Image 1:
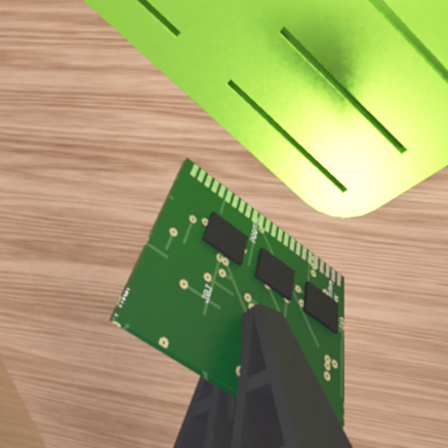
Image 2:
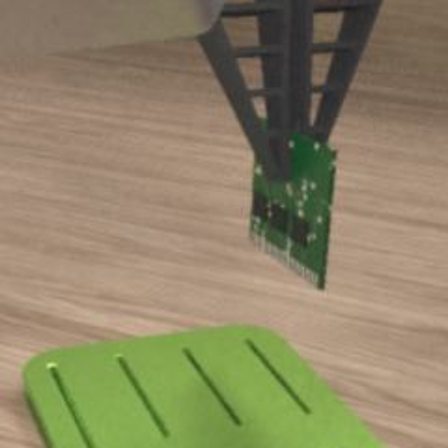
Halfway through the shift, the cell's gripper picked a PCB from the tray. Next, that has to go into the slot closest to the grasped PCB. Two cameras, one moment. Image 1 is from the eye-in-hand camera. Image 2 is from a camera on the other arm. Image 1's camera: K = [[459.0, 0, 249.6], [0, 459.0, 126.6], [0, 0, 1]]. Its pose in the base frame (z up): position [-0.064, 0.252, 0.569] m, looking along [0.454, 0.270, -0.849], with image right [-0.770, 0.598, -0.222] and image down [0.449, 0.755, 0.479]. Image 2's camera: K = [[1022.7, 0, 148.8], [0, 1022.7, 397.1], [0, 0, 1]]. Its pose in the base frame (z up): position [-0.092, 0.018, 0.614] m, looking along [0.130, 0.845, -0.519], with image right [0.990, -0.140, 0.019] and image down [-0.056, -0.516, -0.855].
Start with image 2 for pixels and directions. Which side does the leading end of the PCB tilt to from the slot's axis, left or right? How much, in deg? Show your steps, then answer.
Leading end at (284, 264)
30 mm back along its center line: (291, 167)
If it were straight, that would be at (293, 170)
The difference has a component of 2.1 px left
At about 3.41 px/mm, that's 2.1 / 3.41 = 0.6 mm
Its tail end leans asin(0.6 / 30) = 1° that way, so its leading end points right
=> 1 degree right
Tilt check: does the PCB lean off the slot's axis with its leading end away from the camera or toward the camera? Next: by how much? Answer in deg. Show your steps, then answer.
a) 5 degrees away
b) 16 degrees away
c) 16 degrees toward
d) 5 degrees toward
Leading end at (284, 264)
30 mm back along its center line: (291, 167)
If it were straight, that would be at (293, 170)
The difference has a component of 3.1 px away from the camera
At about 1.09 px/mm, that's 3.1 / 1.09 = 2.8 mm
Its tail end leans asin(2.8 / 30) = 5° that way, so its leading end points toward the camera
=> d
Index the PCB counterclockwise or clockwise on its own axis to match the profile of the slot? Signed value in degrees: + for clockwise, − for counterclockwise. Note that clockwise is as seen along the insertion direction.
0
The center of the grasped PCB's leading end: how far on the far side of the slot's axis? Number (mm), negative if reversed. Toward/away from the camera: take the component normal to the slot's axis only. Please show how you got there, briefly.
Image 2: leading end at (284, 264), slot at (275, 373)
Image 1: leading end at (268, 221), slot at (288, 138)
Let g be the gap along the axis, d the offset away from image 2's camera, and s the offset to the right in image 2
s ≈ -0.6 mm
In image 2 it looks 33.9 mm out along the axis: 0.87 g + 0.49 d = 33.9
In image 1 it looks 1.1 mm across the axis (right is positive): 0.54 d - 0.84 s = 1.1
Solving: g = 38.3 mm, d = 1.1 mm
=> 1.1
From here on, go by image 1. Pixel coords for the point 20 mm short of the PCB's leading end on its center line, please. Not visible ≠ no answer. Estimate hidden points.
(255, 292)
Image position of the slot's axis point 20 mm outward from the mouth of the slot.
(277, 175)
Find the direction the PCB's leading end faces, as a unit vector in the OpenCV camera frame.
[0.17, -0.55, 0.82]
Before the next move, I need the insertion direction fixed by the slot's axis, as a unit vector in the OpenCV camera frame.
[0.22, -0.48, 0.85]
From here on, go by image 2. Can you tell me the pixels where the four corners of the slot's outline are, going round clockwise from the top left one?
(243, 338), (248, 338), (312, 412), (306, 413)
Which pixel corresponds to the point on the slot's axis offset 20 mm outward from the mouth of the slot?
(280, 318)
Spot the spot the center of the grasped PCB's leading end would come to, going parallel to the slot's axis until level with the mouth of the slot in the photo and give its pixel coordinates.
(273, 371)
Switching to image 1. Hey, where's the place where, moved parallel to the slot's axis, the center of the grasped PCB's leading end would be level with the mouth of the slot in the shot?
(291, 141)
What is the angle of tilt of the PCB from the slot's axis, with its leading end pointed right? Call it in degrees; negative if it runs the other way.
-4
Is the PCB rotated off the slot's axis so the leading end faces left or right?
Left
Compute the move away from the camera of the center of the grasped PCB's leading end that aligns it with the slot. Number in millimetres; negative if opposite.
-0.6
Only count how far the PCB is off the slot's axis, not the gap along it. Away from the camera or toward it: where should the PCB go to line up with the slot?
Toward it
